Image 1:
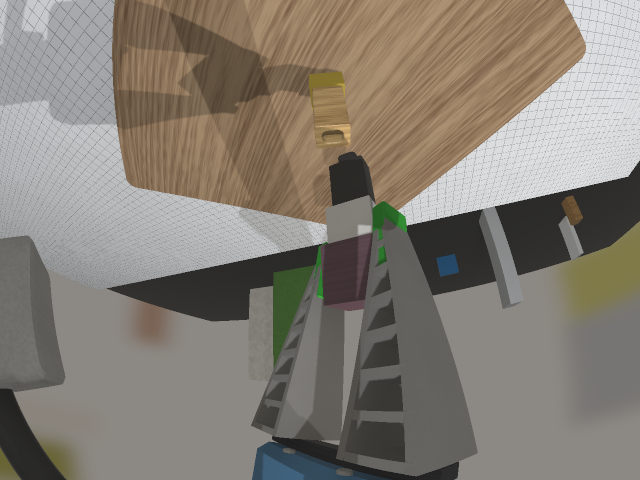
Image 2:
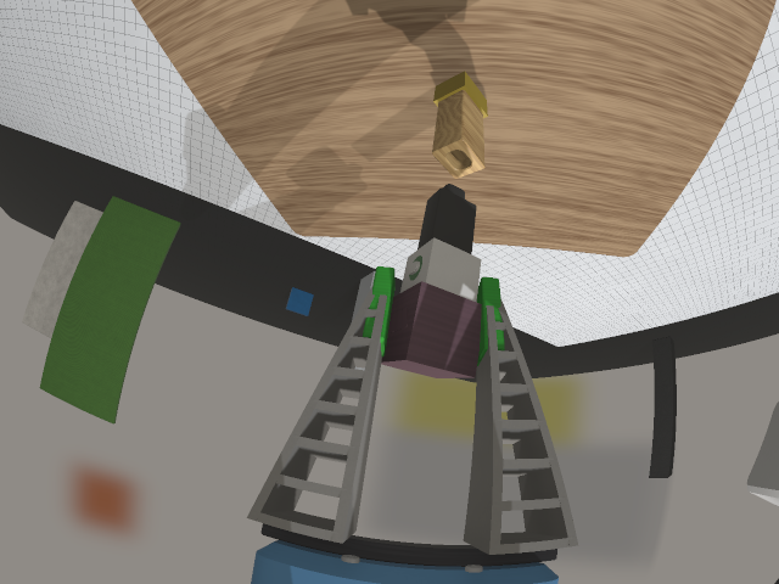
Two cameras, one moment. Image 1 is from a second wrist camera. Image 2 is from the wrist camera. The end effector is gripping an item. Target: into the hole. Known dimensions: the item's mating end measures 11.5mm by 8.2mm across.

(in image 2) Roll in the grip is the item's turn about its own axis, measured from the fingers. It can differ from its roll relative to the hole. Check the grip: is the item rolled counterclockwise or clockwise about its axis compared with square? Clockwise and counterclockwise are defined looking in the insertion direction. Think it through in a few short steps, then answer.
Across its tip, its midline runs from [444, 186] to [462, 195]
Square in the fingers, that would run from [442, 189] to [464, 192]
So it's rolled about 26° clockwise
=> clockwise
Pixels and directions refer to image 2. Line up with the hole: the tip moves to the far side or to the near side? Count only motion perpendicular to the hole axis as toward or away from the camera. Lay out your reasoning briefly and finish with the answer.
Image 2: tip at [453, 190], hole at [458, 160]
Image 1: tip at [347, 157], hole at [333, 137]
Let g be the gap along the axis, d the offset away from image 2's camera, and s the offset to the right in image 2
s ≈ -1.6 mm
In image 2 it looks 15.4 mm out along the axis: 0.68 g + 0.73 d + 0.01 s = 15.4
In image 1 it looks 7.5 mm across the axis (right is positive): 0.79 d + 0.61 s = 7.5
Solving: g = 11.2 mm, d = 10.7 mm
=> near side
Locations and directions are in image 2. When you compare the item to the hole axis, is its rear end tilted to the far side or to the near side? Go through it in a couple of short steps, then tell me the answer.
If it were straight, the item would be seen about 48° from end-on
It's seen about 50° from end-on
Its rear end leans 50 - 48 = 2° to the far side, so its tip points to the near side
=> far side
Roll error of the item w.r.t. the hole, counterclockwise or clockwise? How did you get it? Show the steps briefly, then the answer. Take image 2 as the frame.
Across its tip, its midline runs from [444, 186] to [462, 195]
Matched to the hole, that would run from [447, 184] to [459, 197]
So it's rolled about 24° counterclockwise
=> counterclockwise
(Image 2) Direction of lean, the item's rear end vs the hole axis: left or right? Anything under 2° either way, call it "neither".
left
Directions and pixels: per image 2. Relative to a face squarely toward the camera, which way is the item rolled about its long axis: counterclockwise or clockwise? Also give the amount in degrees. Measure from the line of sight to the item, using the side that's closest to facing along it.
28° clockwise
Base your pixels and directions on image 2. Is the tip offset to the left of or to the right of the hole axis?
left
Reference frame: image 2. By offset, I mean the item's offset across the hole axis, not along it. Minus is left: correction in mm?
1.6 mm
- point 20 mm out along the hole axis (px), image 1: [335, 159]
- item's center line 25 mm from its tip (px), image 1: [352, 190]
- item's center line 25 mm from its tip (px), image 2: [447, 232]
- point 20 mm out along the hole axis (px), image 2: [457, 190]
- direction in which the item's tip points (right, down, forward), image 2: [0.21, -0.92, 0.33]
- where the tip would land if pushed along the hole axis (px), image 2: [454, 175]
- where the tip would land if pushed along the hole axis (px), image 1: [345, 144]
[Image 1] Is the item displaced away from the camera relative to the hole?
Yes
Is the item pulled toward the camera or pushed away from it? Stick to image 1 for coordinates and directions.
pushed
